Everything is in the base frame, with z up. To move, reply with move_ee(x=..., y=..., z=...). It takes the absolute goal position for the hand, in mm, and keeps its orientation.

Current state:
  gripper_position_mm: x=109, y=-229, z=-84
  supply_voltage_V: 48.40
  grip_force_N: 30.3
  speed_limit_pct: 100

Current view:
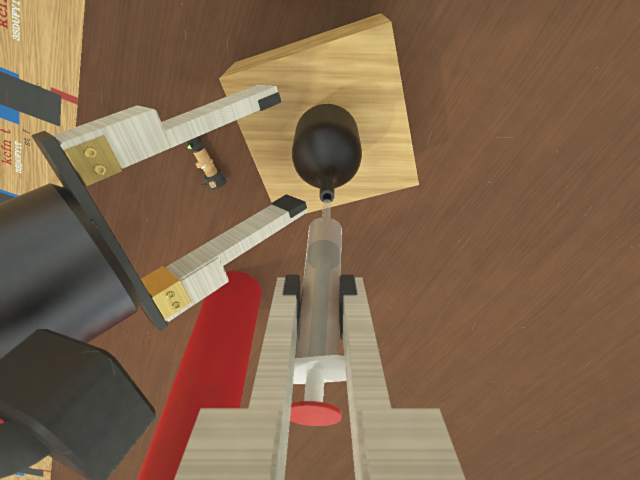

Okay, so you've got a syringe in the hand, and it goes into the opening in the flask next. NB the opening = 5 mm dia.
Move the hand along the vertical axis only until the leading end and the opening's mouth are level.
move_ee(x=109, y=-229, z=-94)
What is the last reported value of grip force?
30.3 N
